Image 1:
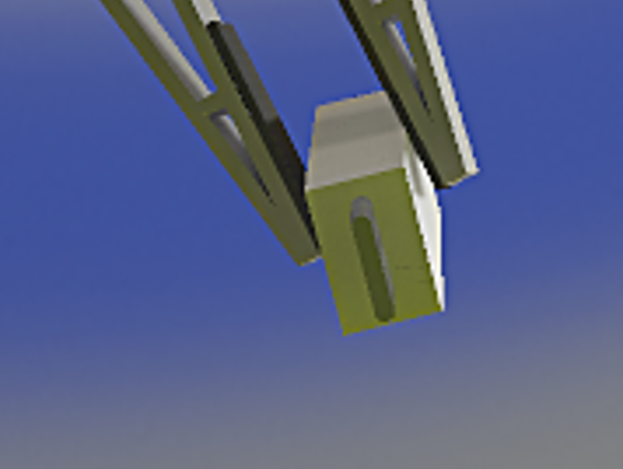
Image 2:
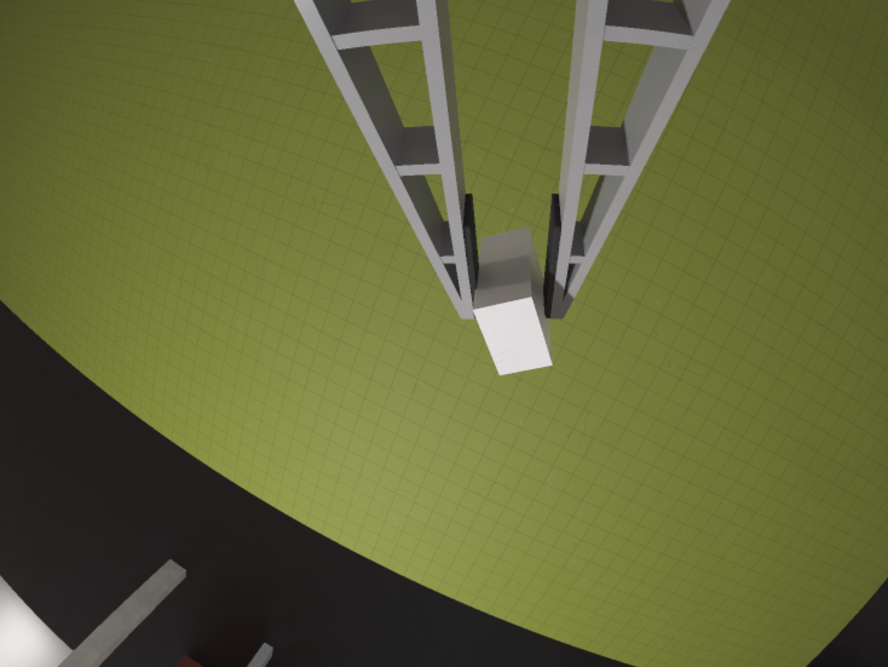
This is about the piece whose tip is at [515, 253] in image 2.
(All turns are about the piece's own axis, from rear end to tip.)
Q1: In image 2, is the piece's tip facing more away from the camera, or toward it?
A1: away

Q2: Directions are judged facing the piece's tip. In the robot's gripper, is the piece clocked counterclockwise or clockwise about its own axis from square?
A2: clockwise

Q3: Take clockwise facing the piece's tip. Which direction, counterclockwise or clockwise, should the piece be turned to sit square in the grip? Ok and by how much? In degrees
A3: counterclockwise, 15°

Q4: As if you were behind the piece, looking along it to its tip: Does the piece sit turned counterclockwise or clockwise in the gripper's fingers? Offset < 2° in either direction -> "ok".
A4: counterclockwise

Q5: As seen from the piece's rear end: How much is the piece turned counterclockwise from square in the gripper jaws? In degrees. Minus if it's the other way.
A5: +15
